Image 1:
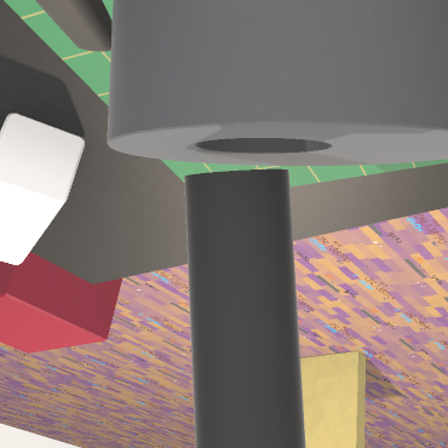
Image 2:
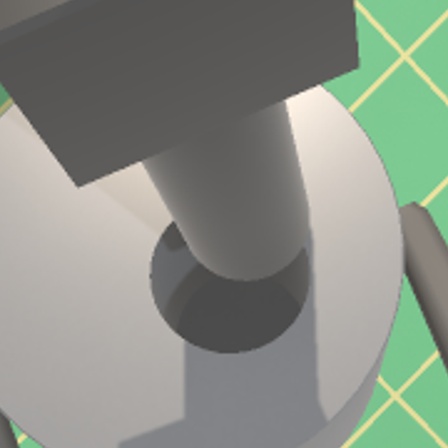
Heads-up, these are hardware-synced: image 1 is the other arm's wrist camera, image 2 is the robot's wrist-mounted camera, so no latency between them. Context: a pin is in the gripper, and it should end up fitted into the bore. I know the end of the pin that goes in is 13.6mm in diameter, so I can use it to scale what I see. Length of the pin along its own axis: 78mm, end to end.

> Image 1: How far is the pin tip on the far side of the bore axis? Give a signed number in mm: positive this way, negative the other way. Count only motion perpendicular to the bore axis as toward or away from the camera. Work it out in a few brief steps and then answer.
Image 1: tip at (236, 173), bore at (264, 146)
Image 2: tip at (245, 218), bore at (229, 273)
Let g be the gap along the axis, d the offset away from image 1's camera, and s the offset to the right in image 1
s ≈ -3.4 mm
In image 1 it looks 3.6 mm out along the axis: 0.99 g + 0.11 d = 3.6
In image 2 it looks 5.4 mm out along the axis: 0.25 g + 0.96 d - 0.11 s = 5.4
Solving: g = 3.1 mm, d = 4.4 mm
=> 4.4
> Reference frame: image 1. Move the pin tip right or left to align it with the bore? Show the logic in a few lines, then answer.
Tip at (236, 173), bore at (264, 146)
Gap along the axis ≈ 3.1 mm
Pushed straight in, it lands at (237, 149)
Its miss has a component of 26.7 px left
Scale that way ≈ 7.82 px/mm
Offset = 26.7 / 7.82 = 3.4 mm
=> right
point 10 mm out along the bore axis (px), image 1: (263, 227)
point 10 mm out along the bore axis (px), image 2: (224, 249)
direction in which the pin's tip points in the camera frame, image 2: [0.19, 0.36, 0.92]
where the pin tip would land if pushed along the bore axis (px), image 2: (247, 226)
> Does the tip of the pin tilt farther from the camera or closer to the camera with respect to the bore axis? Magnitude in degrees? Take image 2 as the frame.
1 deg closer
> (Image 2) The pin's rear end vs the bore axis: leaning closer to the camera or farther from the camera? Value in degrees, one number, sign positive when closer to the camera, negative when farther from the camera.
-1
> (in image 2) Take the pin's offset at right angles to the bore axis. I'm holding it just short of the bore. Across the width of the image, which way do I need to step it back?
To the left.
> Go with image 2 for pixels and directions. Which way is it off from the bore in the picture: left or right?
Right
